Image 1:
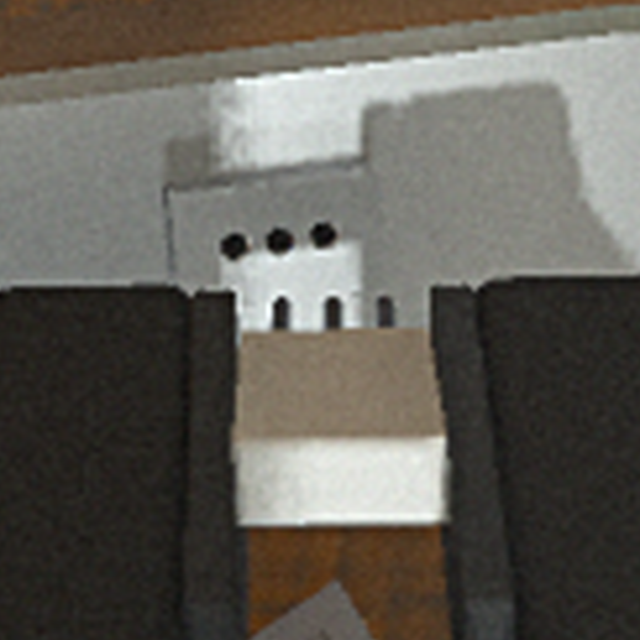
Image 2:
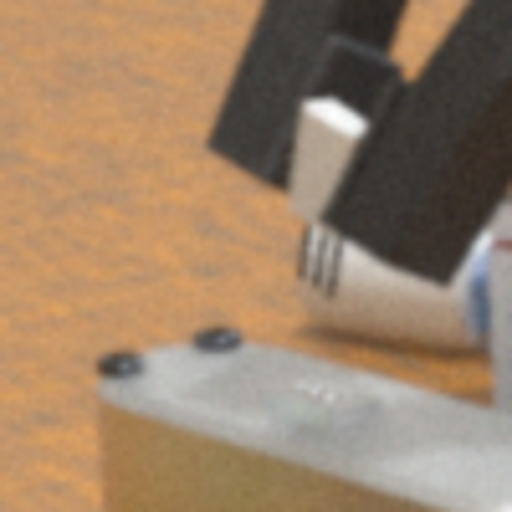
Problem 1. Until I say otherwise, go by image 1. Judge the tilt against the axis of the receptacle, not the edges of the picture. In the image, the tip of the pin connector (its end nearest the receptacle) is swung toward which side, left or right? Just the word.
right
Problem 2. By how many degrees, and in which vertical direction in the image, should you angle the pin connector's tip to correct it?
4° down
